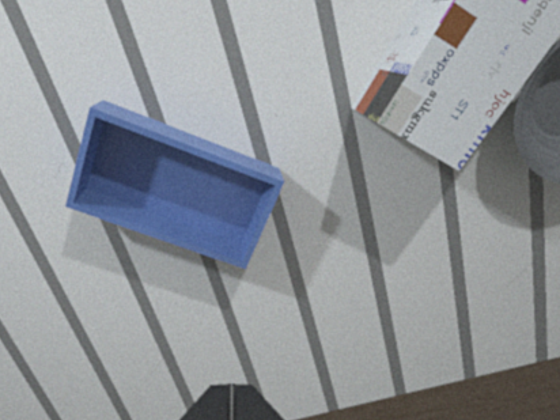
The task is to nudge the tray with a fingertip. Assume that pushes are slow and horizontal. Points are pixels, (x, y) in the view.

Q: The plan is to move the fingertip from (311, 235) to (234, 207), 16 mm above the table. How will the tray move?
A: It slides along with almost no turn.
